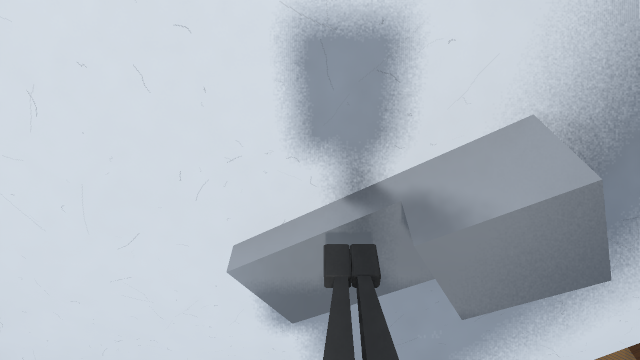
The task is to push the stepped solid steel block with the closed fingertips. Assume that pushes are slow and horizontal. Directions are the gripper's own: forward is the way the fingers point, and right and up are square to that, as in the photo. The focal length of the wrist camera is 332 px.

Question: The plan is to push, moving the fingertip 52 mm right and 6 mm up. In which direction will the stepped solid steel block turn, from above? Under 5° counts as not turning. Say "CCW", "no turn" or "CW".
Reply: CW
